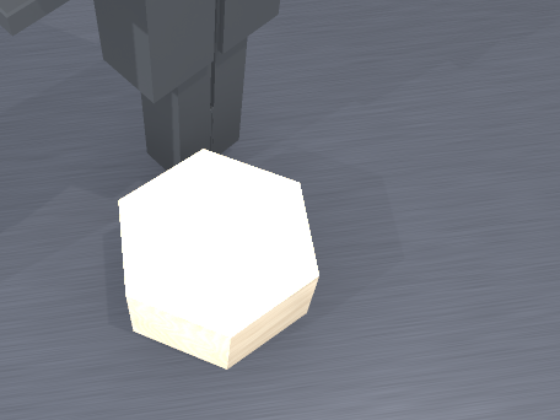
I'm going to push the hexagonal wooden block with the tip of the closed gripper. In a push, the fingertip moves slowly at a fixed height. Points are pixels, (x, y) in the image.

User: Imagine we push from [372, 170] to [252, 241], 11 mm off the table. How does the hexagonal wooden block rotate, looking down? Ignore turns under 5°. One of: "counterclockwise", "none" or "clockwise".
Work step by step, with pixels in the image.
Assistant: In the image, it goes mostly left.
The center of mass is at [215, 258]. Projected to the push's height, it's at [214, 263].
The push's line passes through the center of mass.
Pushing left, through the center of mass, slides it with almost no turn.
Answer: none
